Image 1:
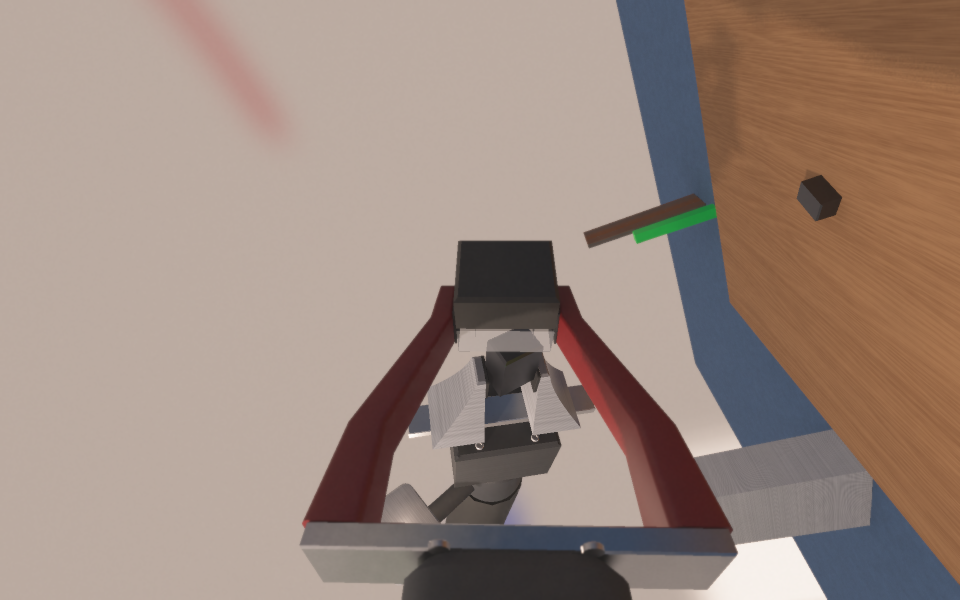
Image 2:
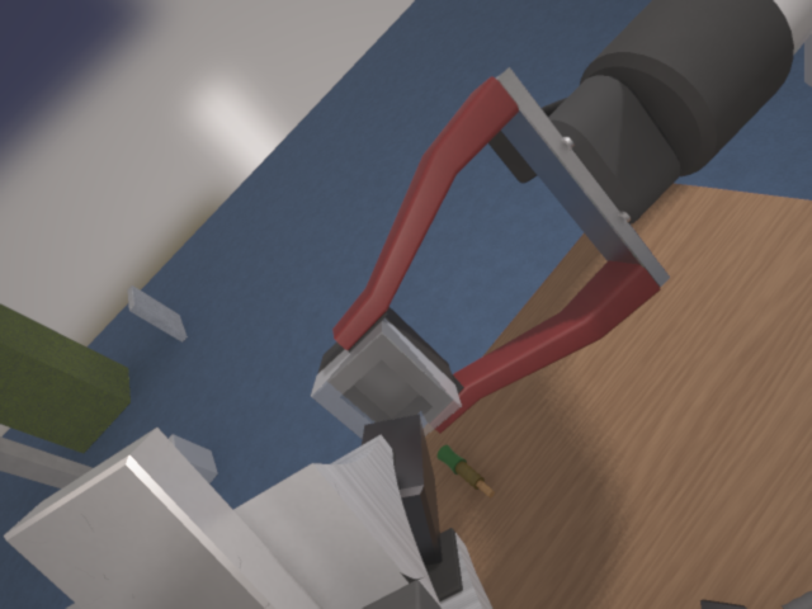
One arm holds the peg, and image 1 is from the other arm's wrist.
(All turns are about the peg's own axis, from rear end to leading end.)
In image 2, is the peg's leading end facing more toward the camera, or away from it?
Away
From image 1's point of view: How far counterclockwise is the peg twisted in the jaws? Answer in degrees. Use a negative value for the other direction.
+21
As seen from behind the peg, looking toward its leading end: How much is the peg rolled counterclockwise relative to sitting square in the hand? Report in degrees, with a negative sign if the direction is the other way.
-21
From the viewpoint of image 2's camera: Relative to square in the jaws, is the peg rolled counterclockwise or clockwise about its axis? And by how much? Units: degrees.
Clockwise, 21°
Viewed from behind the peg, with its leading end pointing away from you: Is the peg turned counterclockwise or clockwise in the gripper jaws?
Clockwise
